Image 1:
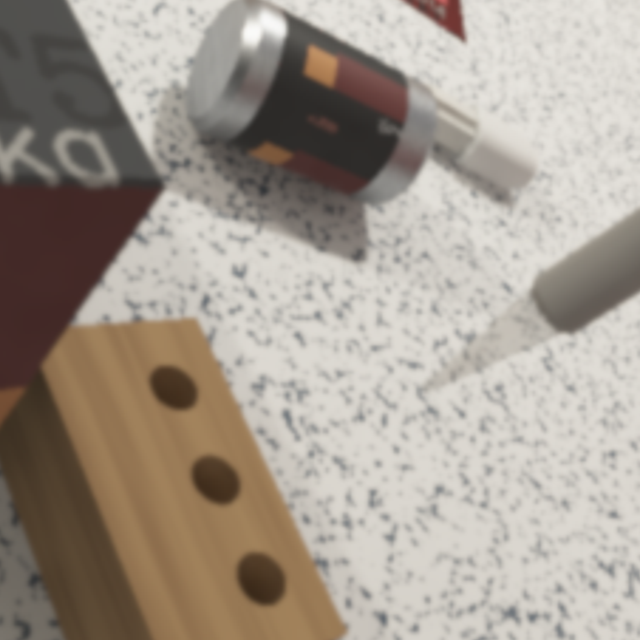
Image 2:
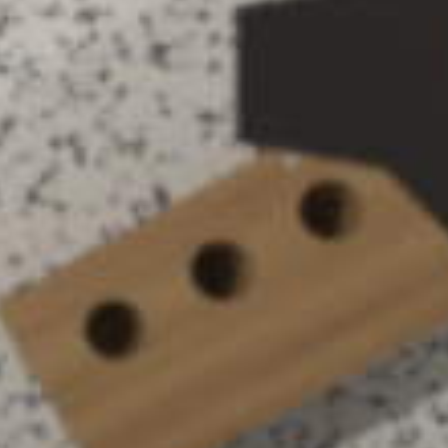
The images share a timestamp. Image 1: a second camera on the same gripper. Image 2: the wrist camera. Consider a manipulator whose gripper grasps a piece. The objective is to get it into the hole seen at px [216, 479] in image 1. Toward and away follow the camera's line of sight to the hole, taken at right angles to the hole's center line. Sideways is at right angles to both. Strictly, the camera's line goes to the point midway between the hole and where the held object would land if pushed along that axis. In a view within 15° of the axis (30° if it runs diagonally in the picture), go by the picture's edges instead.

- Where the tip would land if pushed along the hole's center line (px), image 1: (282, 510)
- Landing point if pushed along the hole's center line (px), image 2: (233, 185)
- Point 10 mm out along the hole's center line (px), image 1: (256, 441)

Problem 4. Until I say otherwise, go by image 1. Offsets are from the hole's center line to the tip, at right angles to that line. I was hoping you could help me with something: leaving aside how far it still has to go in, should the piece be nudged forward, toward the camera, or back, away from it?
forward

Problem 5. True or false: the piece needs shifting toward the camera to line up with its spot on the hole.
True
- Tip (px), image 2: (292, 163)
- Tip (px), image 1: (424, 389)
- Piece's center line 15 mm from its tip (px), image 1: (533, 319)
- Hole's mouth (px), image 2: (222, 270)
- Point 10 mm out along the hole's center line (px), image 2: (237, 269)
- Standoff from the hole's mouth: 30.7 mm

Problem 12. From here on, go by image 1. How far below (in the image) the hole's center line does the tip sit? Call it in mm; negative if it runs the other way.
8.8

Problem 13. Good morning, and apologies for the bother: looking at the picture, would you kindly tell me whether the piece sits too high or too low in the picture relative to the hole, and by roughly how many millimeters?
Too low, by 8.8 mm

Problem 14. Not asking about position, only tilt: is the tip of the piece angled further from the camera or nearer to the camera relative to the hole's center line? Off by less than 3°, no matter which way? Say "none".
Nearer

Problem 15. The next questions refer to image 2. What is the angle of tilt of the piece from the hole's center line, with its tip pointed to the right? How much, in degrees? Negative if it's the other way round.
6
